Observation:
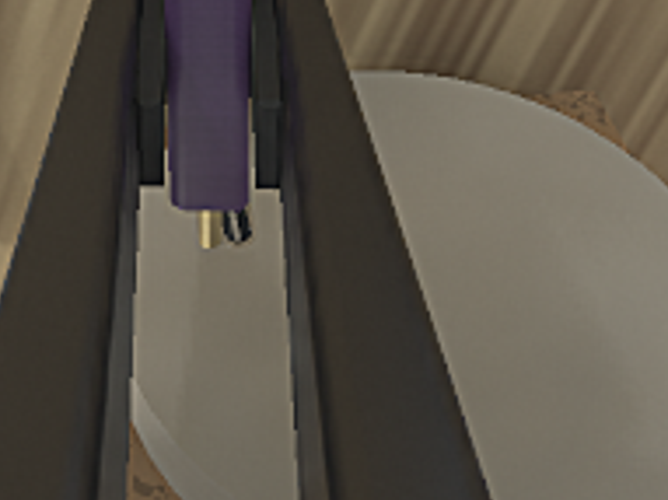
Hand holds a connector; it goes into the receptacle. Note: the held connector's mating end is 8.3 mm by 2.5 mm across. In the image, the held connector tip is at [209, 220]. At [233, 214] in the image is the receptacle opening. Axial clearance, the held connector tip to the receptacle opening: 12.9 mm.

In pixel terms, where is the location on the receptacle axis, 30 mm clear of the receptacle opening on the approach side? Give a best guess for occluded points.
[235, 15]
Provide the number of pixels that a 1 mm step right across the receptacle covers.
8.3
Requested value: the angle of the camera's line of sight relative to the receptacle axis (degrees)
44.0°
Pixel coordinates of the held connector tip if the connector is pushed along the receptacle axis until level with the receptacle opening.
[209, 304]
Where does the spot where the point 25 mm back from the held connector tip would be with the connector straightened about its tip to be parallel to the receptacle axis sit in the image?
[210, 38]
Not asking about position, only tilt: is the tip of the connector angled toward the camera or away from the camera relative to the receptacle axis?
Toward
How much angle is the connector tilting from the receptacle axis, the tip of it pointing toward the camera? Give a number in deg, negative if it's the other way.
1.8
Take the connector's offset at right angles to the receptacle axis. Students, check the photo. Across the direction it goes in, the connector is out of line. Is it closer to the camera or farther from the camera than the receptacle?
Closer
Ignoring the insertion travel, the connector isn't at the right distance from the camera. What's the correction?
Move it farther from the camera.
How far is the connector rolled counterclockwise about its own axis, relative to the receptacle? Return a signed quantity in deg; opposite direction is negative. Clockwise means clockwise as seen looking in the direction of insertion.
-8.6
